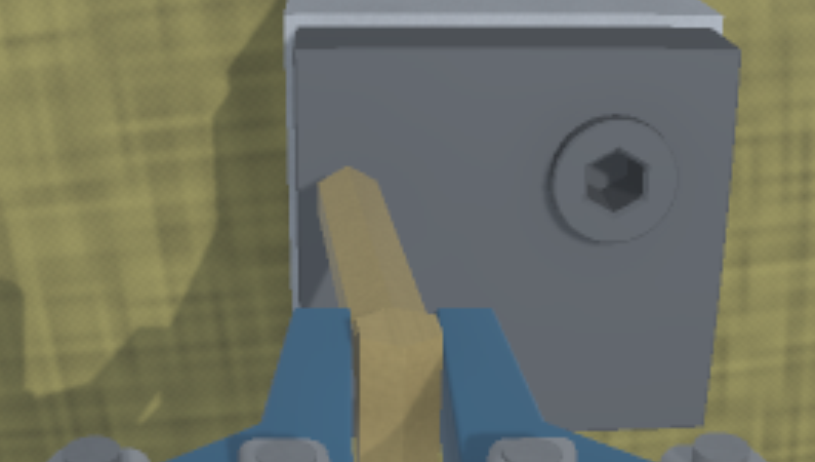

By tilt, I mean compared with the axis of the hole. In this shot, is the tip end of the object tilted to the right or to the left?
It's tilted to the left.
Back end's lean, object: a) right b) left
a
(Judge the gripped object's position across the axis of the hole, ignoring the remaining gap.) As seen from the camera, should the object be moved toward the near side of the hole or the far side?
far
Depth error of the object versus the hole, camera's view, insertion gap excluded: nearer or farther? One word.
nearer
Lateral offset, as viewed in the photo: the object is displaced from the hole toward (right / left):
Left
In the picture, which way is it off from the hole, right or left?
left
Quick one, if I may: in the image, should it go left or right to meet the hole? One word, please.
right
